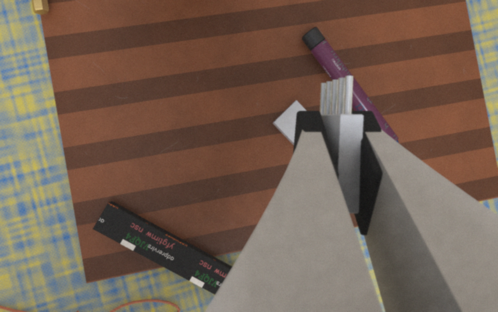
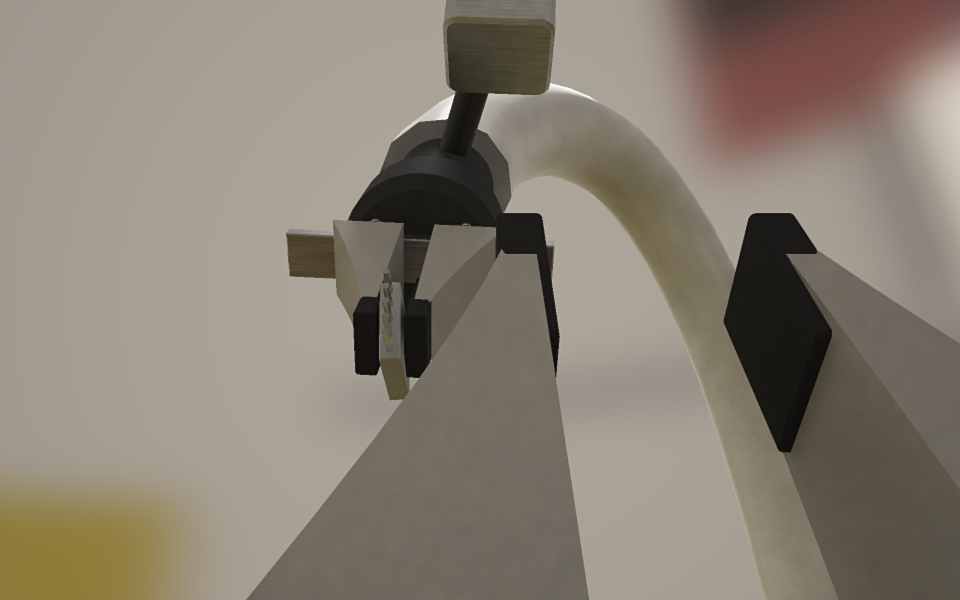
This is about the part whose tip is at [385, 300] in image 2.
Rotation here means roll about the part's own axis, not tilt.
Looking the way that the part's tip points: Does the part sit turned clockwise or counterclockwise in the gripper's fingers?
clockwise
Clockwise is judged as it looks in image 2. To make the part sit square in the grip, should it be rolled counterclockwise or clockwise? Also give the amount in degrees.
7° clockwise
